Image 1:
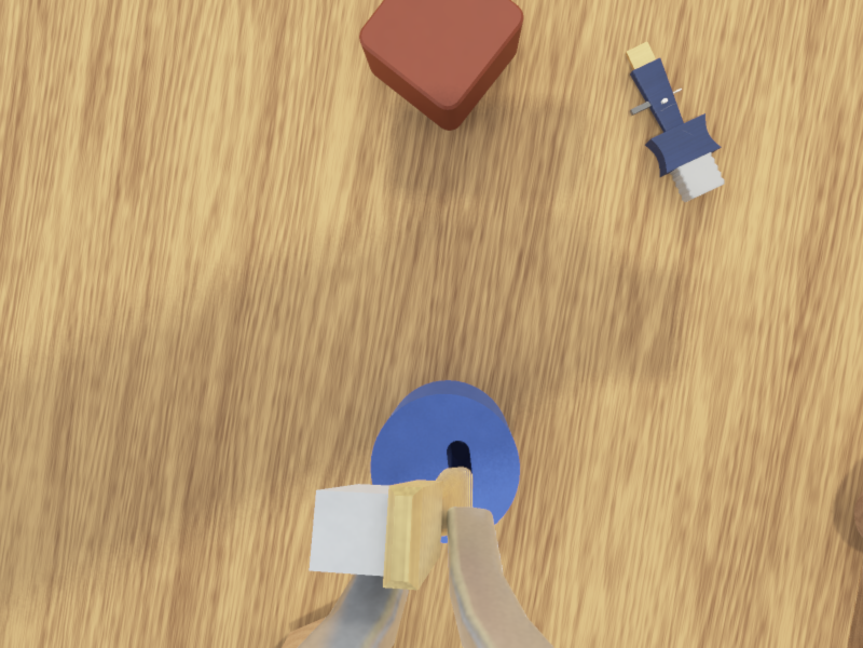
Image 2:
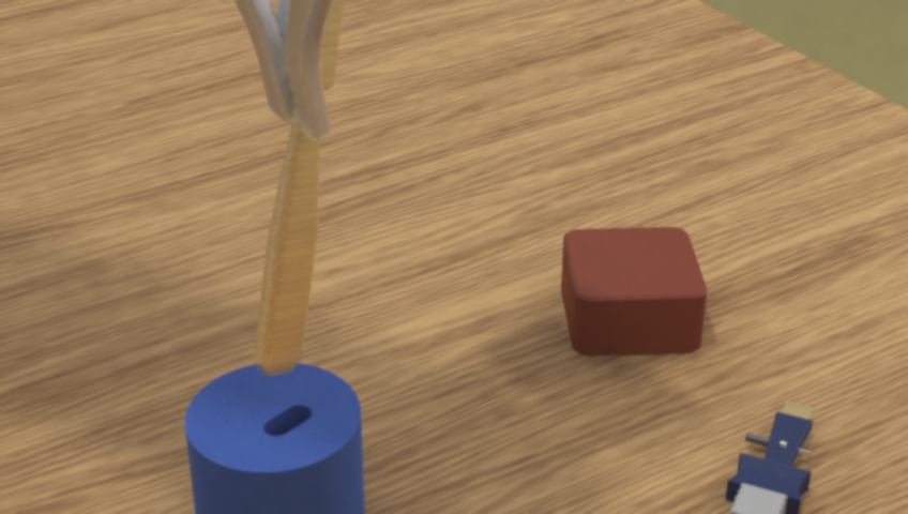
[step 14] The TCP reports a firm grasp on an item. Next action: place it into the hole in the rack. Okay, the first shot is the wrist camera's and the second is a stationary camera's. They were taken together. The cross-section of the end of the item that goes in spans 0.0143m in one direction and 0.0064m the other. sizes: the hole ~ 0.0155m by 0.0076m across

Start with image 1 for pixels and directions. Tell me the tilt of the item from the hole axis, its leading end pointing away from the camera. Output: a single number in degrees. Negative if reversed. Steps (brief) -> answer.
Leading end at (462,492)
50 mm back along its center line: (446,504)
If it were straight, that would be at (462,570)
The difference has a component of 62.1 px toward the camera
At about 4.9 px/mm, that's 62.1 / 4.9 = 12.7 mm
Its tail end leans asin(12.7 / 50) = 15° that way, so its leading end points away from the camera
So: +15

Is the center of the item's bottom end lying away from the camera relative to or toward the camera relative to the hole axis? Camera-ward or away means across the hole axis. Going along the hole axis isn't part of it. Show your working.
Image 1: leading end at (462,492), hole at (459,464)
Image 2: leading end at (276,371), hole at (287,420)
Let g be the gap along the axis, d the offset away from image 1's camera, and s the offset to the right in image 1
s ≈ 0.9 mm
In image 1 it looks 7.9 mm out along the axis: 0.26 g + 0.97 d - 0.01 s = 7.9
In image 2 it looks 13.2 mm out along the axis: 0.78 g - 0.34 d - 0.52 s = 13.2
Solving: g = 18.9 mm, d = 3.1 mm
So: Away

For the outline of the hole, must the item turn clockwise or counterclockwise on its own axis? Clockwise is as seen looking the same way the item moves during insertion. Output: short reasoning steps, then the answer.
Across its leading end, its midline runs from (461,507) to (462,477)
Matched to the hole, that would run from (463,507) to (460,477)
So it's rolled about 8° clockwise
So: Counterclockwise

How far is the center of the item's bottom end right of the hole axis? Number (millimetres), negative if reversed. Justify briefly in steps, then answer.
Leading end at (462,492), hole at (459,464)
Gap along the axis ≈ 19.0 mm
Pushed straight in, it lands at (462,473)
Its miss has a component of 2.9 px right
Scale that way ≈ 3.09 px/mm
Offset = 2.9 / 3.09 = 0.9 mm
So: +0.9

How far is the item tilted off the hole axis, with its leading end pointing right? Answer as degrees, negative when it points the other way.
+4
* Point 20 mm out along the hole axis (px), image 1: (459,482)
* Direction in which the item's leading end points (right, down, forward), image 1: [0.12, 0.24, 0.96]
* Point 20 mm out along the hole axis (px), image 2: (283,361)
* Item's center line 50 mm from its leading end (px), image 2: (297,194)
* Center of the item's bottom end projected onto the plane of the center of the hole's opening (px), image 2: (280,426)

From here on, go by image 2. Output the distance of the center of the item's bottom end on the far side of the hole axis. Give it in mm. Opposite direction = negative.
-2.5

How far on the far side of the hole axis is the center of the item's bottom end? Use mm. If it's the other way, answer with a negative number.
-2.5
